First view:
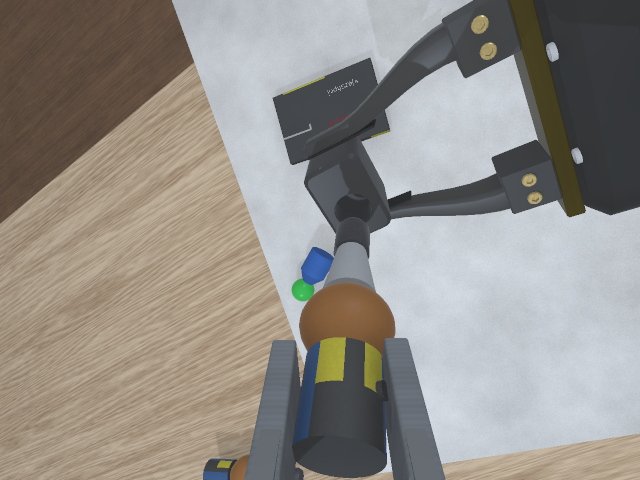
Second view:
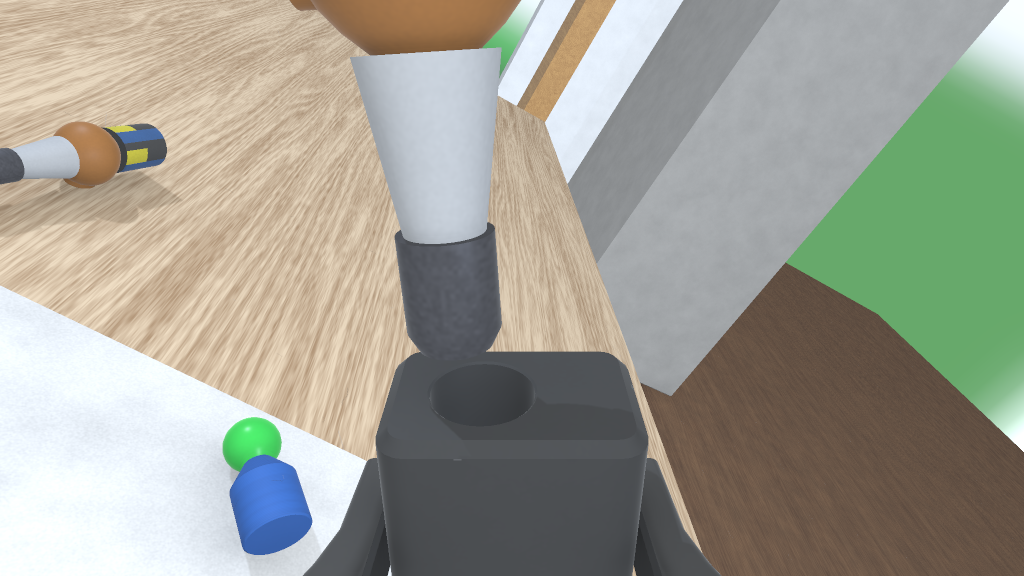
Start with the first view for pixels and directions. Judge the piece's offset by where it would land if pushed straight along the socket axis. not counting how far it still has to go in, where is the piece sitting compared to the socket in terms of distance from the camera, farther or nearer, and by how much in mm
farther, 4 mm

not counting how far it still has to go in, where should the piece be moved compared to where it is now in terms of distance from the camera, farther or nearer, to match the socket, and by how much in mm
nearer, 4 mm

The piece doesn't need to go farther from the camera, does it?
No, it doesn't.

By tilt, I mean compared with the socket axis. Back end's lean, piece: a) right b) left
b

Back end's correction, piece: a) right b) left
a

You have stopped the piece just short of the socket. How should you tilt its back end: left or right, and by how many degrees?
Right, 3°

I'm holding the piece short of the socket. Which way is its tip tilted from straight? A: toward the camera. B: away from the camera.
A
